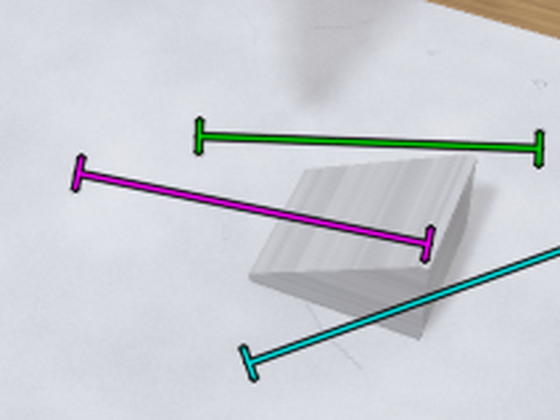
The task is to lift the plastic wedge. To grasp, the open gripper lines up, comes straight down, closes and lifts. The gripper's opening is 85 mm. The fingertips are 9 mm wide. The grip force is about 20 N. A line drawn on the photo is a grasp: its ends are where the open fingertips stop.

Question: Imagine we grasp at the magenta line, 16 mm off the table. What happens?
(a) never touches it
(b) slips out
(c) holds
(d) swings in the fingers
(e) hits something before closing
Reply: e
